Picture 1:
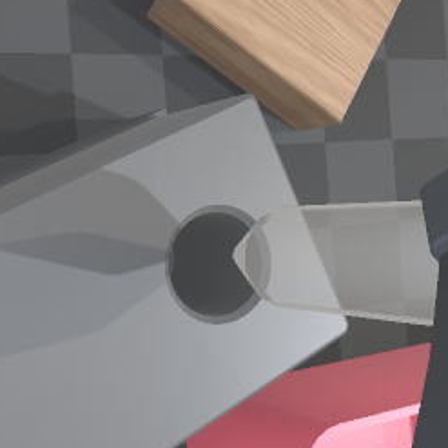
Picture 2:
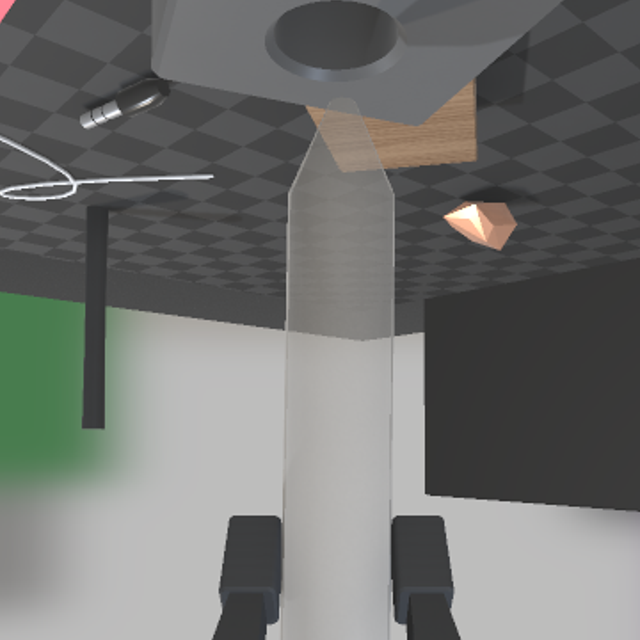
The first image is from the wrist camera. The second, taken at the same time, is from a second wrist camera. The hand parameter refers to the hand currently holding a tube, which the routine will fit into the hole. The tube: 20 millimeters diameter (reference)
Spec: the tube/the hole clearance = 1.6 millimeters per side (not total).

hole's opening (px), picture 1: x=219, y=264
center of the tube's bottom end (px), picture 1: x=243, y=254
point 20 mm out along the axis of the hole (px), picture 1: x=265, y=266
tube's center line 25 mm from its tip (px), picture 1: x=308, y=257
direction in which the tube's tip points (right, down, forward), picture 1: [-0.55, 0.04, 0.83]
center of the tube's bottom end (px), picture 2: x=342, y=103
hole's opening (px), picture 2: x=336, y=45
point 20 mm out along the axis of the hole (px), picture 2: x=336, y=149
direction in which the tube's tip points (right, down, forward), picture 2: [0.01, -1.00, 0.05]
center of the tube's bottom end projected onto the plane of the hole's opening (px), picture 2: x=342, y=50
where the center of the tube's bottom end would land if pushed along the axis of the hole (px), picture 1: x=221, y=254
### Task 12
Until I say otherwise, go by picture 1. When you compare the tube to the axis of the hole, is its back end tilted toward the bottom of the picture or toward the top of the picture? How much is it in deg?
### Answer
0 deg
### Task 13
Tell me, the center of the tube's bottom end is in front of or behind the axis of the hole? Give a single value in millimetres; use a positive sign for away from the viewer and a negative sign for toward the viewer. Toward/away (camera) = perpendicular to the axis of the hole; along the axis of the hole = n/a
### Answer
0.2
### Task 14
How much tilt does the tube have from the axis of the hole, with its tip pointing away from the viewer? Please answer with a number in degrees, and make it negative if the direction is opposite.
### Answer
-1
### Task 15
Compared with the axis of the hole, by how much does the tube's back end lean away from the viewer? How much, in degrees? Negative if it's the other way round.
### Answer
1
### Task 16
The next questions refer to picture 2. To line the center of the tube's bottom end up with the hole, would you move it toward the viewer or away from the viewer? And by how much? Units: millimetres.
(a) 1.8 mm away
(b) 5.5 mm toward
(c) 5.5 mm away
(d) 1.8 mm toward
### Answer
d
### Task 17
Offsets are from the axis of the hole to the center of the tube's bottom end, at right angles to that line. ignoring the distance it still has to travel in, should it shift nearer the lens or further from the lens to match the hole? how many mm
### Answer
nearer the lens, 1.8 mm
